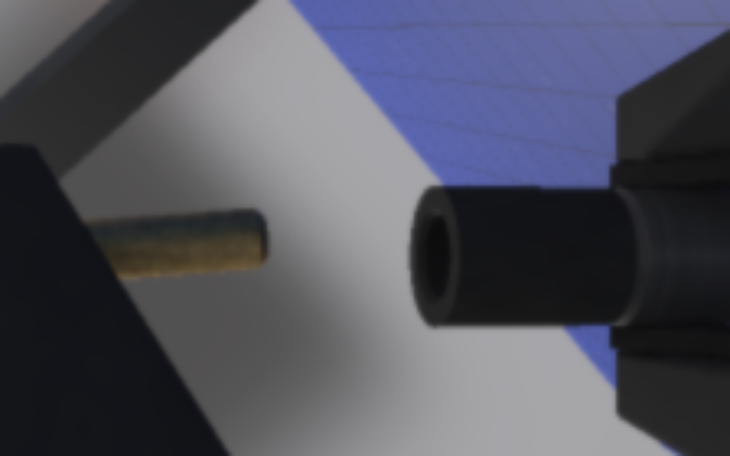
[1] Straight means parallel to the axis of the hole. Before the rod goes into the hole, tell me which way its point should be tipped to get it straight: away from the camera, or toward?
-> Away
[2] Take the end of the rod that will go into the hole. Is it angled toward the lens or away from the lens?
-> Toward the lens
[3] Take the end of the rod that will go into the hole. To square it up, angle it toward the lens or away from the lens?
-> Away from the lens
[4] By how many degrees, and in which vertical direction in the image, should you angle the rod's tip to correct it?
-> 4° down
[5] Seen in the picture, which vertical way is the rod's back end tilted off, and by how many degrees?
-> Down, 4°
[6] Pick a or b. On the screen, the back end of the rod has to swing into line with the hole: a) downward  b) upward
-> b
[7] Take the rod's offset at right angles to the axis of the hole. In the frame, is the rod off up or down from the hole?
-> up
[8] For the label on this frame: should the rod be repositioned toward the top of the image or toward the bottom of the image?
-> Bottom
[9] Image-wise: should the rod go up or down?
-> Down
